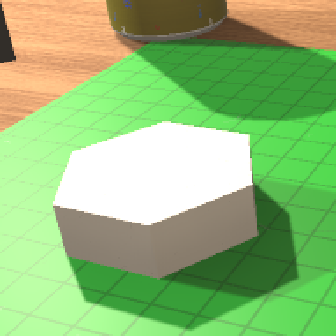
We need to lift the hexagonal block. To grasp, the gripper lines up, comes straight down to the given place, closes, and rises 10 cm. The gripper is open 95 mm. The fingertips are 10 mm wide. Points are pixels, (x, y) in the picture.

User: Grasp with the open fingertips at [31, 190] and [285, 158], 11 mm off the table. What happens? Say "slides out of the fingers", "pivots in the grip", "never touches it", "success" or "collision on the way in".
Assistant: success
